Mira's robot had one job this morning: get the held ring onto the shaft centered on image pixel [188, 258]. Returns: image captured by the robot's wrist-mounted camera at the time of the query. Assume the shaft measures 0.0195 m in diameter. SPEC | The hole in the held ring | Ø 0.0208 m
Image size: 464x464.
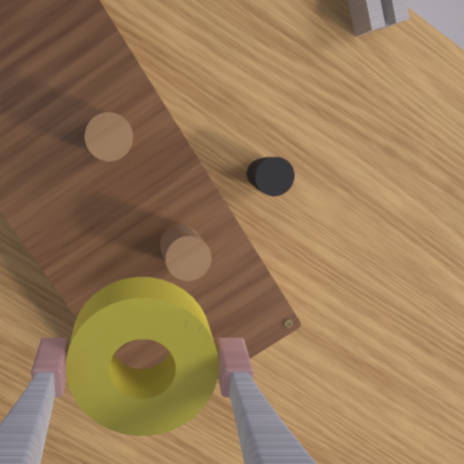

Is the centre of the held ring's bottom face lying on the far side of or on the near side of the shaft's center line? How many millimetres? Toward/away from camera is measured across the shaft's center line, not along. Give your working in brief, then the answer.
Leading end at [141, 341], shaft at [188, 258]
Gap along the axis ≈ 46.2 mm
Pushed straight on, it lands at [136, 301]
Its miss has a component of 25.9 px to the far side
Scale that way ≈ 2.27 px/mm
Offset = 25.9 / 2.27 = 11.4 mm
Answer: Far side, 11.4 mm

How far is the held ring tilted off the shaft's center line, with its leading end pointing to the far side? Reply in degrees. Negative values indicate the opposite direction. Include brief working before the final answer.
Leading end at [141, 341]
10 mm back along its center line: [142, 355]
If it were straight, that would be at [142, 353]
The difference has a component of 2.1 px to the far side
At about 2.88 px/mm, that's 2.1 / 2.88 = 0.7 mm
Its tail end leans asin(0.7 / 10) = 4° that way, so its leading end points to the near side
Answer: -4

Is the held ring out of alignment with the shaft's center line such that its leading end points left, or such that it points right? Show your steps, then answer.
Leading end at [141, 341]
10 mm back along its center line: [142, 355]
If it were straight, that would be at [142, 353]
The difference has a component of 1.5 px left
At about 3.05 px/mm, that's 1.5 / 3.05 = 0.5 mm
Its tail end leans asin(0.5 / 10) = 3° that way, so its leading end points right
Answer: Right
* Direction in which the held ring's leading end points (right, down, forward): [-0.02, -0.26, 0.96]
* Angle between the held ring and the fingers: 7 degrees
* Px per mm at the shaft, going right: 2.4
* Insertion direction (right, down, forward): [-0.04, -0.18, 0.98]
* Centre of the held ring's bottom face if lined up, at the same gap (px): [205, 288]
